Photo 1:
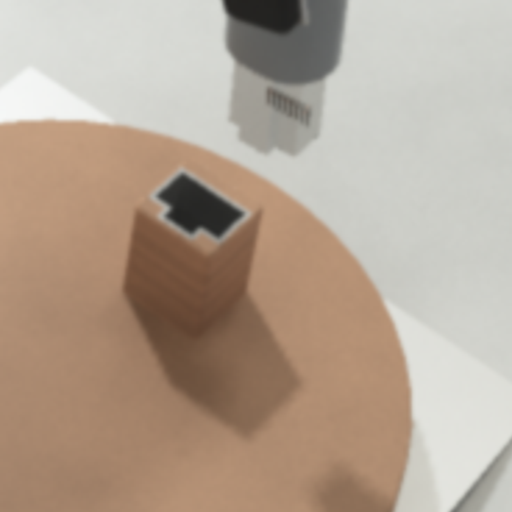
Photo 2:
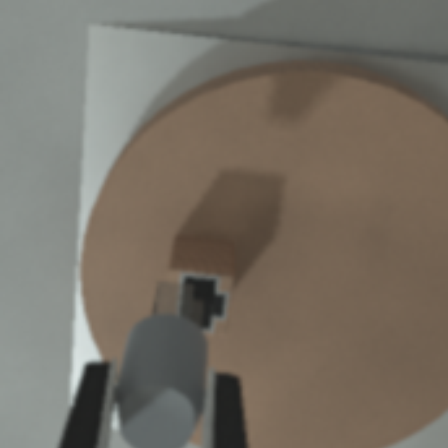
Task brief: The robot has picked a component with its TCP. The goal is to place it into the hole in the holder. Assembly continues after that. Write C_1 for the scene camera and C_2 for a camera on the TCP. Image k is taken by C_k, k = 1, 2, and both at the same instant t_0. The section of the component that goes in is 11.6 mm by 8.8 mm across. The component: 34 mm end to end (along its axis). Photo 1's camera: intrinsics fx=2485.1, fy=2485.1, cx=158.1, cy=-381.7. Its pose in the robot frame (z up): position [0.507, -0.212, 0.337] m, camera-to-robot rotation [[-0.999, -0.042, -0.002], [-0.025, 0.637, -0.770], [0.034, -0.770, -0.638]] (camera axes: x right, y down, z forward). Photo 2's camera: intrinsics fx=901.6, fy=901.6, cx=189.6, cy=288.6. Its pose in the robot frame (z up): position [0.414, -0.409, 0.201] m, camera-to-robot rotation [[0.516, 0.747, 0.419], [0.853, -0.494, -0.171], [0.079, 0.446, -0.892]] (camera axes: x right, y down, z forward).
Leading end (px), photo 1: (274, 128)
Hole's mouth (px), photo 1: (200, 205)
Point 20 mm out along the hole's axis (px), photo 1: (217, 108)
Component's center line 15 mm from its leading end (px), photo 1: (282, 49)
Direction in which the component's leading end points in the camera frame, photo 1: [-0.06, 0.86, 0.51]
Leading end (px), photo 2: (173, 308)
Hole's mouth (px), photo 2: (197, 303)
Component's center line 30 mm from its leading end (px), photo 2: (158, 406)
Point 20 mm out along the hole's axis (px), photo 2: (192, 350)
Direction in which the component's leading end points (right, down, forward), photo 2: [0.06, -0.50, 0.86]
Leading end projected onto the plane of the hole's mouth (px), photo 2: (179, 269)
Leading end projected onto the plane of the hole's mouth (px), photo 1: (256, 215)
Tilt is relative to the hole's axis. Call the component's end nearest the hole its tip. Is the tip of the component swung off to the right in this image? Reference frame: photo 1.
Yes.
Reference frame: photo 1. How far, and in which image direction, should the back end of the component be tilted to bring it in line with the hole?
4° to the right
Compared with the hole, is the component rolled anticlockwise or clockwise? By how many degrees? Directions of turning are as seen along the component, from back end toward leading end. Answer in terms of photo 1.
0 deg
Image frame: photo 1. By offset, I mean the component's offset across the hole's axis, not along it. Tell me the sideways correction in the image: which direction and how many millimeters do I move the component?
Left, 8.5 mm
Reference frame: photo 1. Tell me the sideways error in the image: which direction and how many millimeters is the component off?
Right, 8.5 mm
